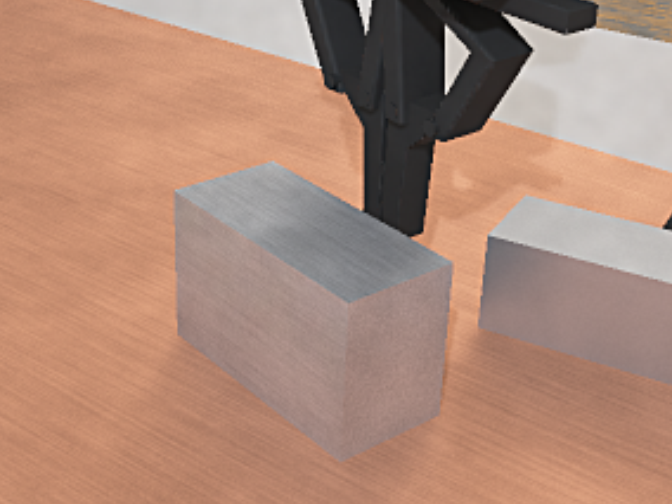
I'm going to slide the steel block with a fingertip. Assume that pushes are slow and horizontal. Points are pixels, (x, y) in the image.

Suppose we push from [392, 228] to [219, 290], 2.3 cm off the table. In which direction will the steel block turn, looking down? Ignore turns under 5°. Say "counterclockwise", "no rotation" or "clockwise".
counterclockwise
